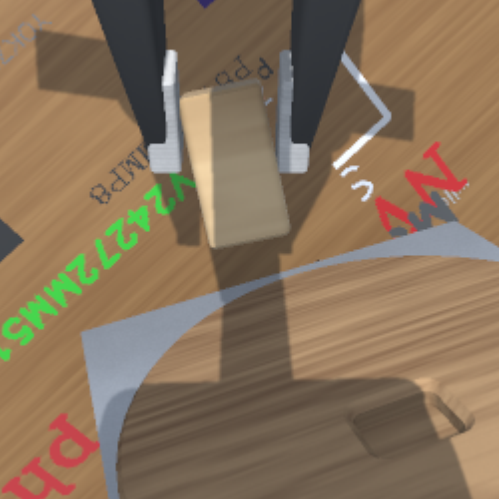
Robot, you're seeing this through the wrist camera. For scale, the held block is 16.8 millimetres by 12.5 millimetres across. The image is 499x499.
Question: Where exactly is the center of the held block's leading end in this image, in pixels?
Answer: [250, 234]
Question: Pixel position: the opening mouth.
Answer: [407, 415]
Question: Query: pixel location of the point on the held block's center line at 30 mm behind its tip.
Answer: [220, 94]
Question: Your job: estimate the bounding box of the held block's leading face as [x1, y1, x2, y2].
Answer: [213, 219, 288, 249]
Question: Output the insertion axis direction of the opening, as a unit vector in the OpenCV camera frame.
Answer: [0.16, 0.94, 0.28]
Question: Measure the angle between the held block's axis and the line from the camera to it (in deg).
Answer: 73°
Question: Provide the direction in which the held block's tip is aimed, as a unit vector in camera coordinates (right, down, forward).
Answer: [0.21, 0.96, 0.16]
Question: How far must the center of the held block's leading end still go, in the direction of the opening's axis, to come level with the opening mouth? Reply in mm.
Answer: 30.8 mm
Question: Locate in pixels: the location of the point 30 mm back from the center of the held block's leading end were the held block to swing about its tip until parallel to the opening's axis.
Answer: [226, 96]
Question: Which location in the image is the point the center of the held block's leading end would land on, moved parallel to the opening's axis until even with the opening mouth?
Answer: [272, 360]
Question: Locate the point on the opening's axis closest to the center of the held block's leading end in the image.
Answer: [390, 269]
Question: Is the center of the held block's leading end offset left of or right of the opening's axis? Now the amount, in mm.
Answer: left, 25.3 mm
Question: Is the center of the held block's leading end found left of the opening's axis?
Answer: yes
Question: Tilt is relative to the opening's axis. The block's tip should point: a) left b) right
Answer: a
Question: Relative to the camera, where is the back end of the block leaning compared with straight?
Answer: Away from the camera
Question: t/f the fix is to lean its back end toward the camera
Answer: true
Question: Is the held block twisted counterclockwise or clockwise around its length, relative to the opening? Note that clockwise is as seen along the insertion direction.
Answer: clockwise
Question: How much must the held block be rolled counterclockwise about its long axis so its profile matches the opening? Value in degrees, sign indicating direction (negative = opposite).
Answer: 16
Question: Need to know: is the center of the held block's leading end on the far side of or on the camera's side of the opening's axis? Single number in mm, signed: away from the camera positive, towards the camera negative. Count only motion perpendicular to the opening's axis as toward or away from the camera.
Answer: 22.6
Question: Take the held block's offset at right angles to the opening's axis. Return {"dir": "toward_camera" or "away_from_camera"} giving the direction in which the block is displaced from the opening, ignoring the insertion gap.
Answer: {"dir": "away_from_camera"}
